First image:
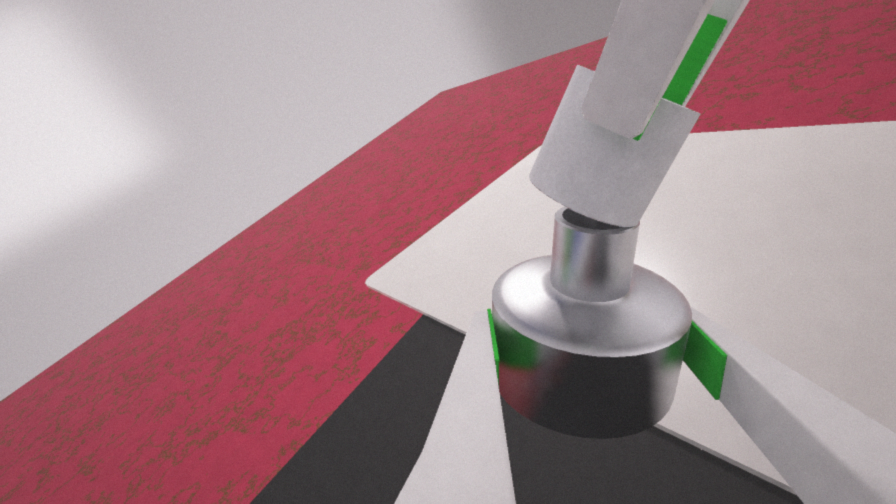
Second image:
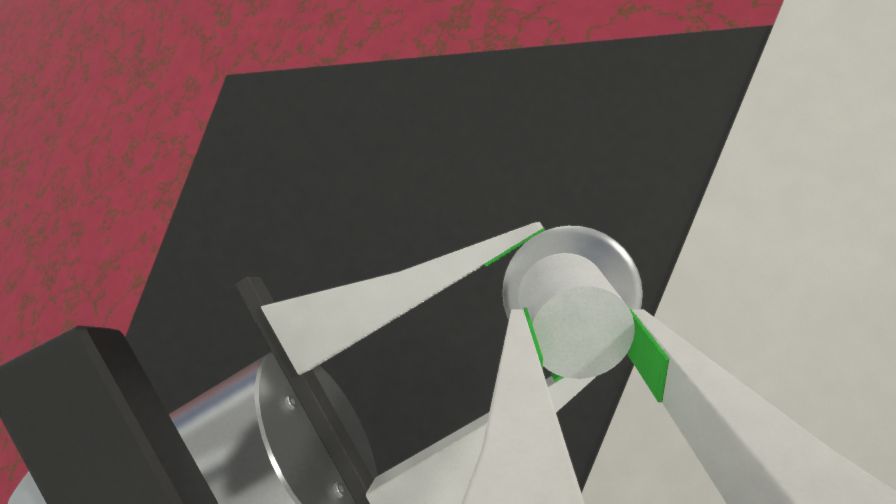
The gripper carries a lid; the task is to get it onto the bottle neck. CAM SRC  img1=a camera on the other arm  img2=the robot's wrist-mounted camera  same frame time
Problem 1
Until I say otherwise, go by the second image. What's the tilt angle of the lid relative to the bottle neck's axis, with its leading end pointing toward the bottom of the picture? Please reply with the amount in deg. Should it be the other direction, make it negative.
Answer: -18

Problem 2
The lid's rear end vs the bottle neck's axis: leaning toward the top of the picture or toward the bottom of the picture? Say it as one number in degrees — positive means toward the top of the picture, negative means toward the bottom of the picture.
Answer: -18

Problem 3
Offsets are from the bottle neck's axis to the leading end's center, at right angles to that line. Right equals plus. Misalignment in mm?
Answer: -3.3 mm

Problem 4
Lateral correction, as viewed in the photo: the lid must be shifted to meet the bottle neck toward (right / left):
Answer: Right

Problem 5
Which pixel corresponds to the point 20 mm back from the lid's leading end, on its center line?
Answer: (578,326)

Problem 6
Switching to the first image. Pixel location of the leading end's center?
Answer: (582,198)

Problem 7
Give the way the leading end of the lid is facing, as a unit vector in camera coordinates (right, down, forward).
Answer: [-0.33, 0.84, 0.42]

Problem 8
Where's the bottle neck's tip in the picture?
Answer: (596,216)

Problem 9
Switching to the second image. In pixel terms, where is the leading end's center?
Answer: (561,293)

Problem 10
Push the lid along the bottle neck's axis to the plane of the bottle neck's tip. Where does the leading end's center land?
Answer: (561,292)

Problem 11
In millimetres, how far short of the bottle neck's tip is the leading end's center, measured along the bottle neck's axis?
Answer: 4.8 mm

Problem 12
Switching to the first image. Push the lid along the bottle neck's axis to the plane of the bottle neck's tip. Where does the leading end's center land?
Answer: (580,219)

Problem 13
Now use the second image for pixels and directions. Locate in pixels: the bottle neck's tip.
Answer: (572,301)

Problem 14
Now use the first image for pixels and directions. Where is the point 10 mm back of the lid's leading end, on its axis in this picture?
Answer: (604,155)

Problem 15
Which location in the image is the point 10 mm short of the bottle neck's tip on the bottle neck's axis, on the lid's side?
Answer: (601,172)

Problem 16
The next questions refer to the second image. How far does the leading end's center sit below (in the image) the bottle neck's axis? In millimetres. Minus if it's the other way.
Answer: -2.6

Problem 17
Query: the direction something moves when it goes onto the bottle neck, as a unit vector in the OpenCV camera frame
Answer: [0.21, -0.03, 0.98]

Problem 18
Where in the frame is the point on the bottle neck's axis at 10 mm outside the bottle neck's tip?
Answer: (574,305)
